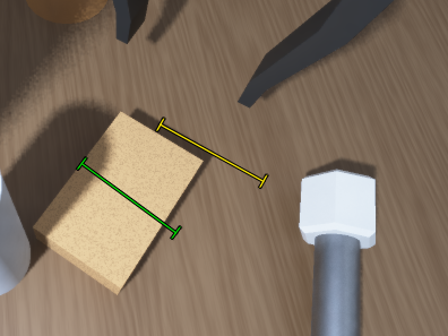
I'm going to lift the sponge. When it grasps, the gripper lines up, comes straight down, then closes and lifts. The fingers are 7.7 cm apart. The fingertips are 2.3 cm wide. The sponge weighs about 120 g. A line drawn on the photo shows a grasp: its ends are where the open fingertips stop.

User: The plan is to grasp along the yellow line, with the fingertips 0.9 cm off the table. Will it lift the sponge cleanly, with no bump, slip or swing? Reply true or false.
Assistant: false
